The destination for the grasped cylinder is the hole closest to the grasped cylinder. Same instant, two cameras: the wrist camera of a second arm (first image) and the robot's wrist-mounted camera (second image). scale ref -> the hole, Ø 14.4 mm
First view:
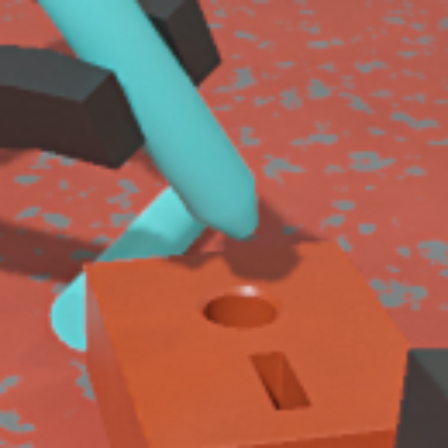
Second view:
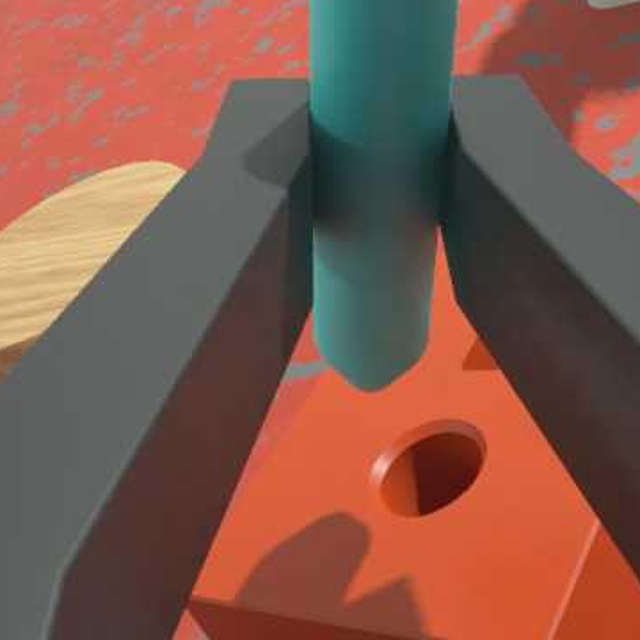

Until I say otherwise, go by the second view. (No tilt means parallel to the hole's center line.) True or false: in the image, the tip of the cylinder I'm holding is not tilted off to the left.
False
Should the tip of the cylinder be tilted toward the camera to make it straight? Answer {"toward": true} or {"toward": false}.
{"toward": true}
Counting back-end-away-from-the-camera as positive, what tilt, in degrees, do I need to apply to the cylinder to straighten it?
26 degrees
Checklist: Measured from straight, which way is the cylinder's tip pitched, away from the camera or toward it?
The tip is pitched 26° away from the camera.
